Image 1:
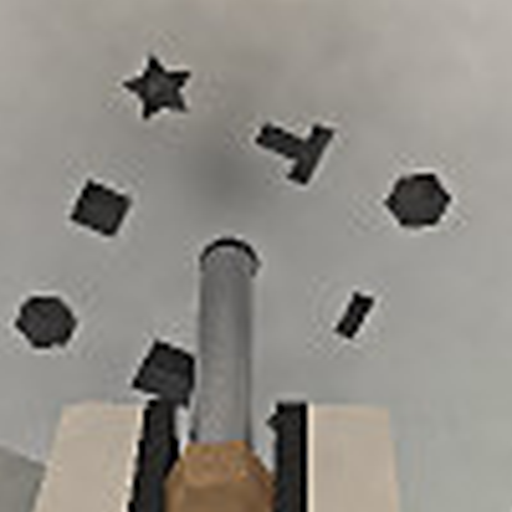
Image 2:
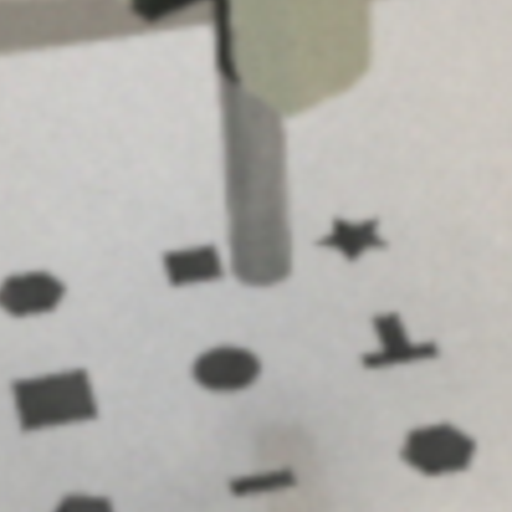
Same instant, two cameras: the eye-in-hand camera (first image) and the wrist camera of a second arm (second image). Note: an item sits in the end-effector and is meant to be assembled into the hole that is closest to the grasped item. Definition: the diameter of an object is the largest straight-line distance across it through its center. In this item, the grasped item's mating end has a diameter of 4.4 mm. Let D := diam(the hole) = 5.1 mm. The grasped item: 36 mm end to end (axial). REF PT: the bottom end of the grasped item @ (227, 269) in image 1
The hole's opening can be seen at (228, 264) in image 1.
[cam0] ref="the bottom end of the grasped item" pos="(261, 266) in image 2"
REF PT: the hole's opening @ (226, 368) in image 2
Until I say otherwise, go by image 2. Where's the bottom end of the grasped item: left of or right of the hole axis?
Right
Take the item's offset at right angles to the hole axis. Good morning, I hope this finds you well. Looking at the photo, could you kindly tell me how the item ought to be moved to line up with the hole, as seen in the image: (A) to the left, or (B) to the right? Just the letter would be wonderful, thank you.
A
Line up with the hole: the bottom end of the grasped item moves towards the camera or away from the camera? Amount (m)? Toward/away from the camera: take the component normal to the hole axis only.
0.002 m towards
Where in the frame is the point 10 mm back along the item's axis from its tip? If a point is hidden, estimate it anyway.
(254, 156)
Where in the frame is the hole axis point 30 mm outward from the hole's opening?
(202, 27)
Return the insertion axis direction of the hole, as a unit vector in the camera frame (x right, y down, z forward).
[0.02, 0.77, 0.63]
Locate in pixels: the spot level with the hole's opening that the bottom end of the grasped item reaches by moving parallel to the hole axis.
(266, 349)
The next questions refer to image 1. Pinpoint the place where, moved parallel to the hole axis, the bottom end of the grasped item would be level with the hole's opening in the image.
(230, 228)
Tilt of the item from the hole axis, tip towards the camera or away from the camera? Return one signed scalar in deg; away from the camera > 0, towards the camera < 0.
-0.8
